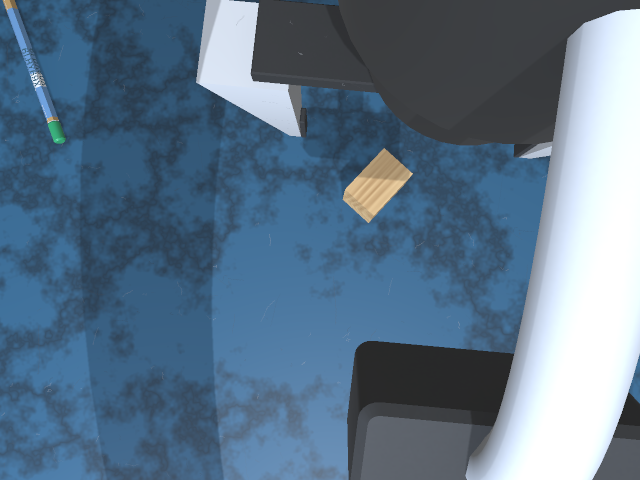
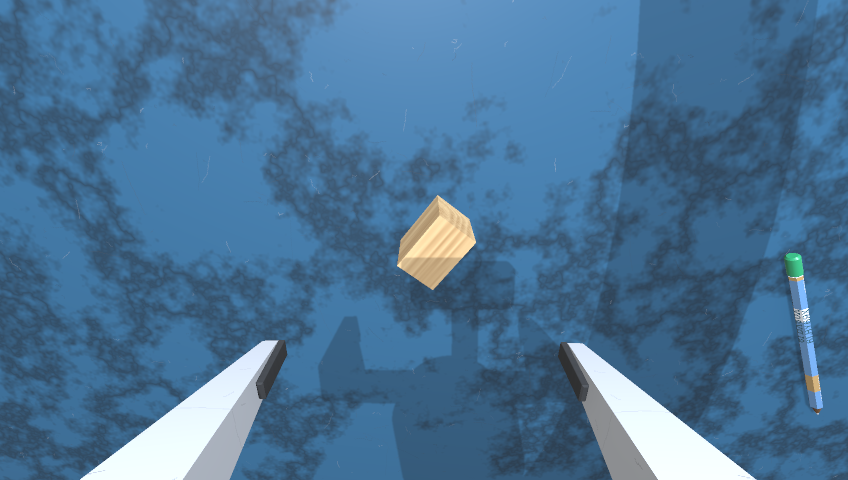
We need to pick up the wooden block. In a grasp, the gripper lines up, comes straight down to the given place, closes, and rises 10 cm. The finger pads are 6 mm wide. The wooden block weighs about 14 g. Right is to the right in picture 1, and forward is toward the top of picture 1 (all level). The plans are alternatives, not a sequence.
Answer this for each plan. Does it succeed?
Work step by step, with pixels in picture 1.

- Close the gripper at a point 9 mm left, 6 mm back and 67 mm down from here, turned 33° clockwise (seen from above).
Open fingertips: [311, 135] and [436, 234]
Their height above the table: 27 mm
Way in: clear.
The fingers overlap it by 5 mm from their tips.
Width at the pads: 22 mm
Once gripped, the pads press on it head-on.
Weight: about 14 g
Center of mass: [375, 187], 2 mm horizontally from the middle of where it's gripped
The pads can hold that.
Answer: Yes.

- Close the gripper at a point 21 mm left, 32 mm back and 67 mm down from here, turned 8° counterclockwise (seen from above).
Open fingertips: [273, 233] and [435, 225]
Their height above the table: 28 mm
Way in: clear.
Between the pads: nothing. They close 4 mm to the side of it.
Answer: No.

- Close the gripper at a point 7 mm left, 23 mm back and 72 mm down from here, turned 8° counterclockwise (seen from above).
Open fingertips: [297, 219] and [455, 211]
Their height above the table: 22 mm
Way in: clear.
The fingers overlap it by 10 mm from their tips.
They meet a corner or a slope.
That's too steep for friction to hold.
Answer: No.

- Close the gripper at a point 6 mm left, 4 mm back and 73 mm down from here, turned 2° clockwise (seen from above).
Open fingertips: [300, 173] and [455, 193]
Their height above the table: 21 mm
Way in: clear.
The fingers overlap it by 11 mm from their tips.
Width at the pads: 31 mm
Once gripped, the pads press on it about 15° from head-on.
Weight: about 14 g
Center of mass: [375, 187], 2 mm horizontally from the middle of where it's gripped
The pads can hold that.
Answer: Yes.

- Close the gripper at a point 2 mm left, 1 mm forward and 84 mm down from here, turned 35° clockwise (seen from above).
Open fingertips: [324, 132] and [440, 228]
Their height above the table: 10 mm
Way in: clear.
The fingers overlap it by 22 mm from their tips.
Width at the pads: 21 mm
Once gripped, the pads press on it head-on.
Weight: about 14 g
Center of mass: [375, 187], 7 mm horizontally from the middle of where it's gripped
The pads can hold that.
Answer: Yes.

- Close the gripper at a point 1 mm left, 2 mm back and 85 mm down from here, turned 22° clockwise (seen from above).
Open fingertips: [317, 150] and [452, 218]
Their height above the table: 9 mm
Way in: clear.
The fingers overlap it by 23 mm from their tips.
Width at the pads: 24 mm
Once gripped, the pads press on it about 15° from head-on.
Weight: about 14 g
Center of mass: [375, 187], 6 mm horizontally from the middle of where it's gripped
The pads can hold that.
Answer: Yes.

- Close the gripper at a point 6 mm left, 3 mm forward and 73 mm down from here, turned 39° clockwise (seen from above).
Open fingertips: [323, 119] and [434, 227]
Their height above the table: 21 mm
Way in: clear.
The fingers overlap it by 11 mm from their tips.
Width at the pads: 21 mm
Once gripped, the pads press on it head-on.
Weight: about 14 g
Center of mass: [375, 187], 6 mm horizontally from the middle of where it's gripped
The pads can hold that.
Answer: Yes.

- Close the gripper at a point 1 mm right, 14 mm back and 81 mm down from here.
Open fingertips: [311, 195] and [463, 210]
Their height above the table: 13 mm
Way in: clear.
The fingers overlap it by 19 mm from their tips.
Width at the pads: 26 mm
Once gripped, the pads press on it about 15° from head-on.
Weight: about 14 g
Center of mass: [375, 187], 10 mm horizontally from the middle of where it's gripped
The pads can hold that.
Answer: Yes.
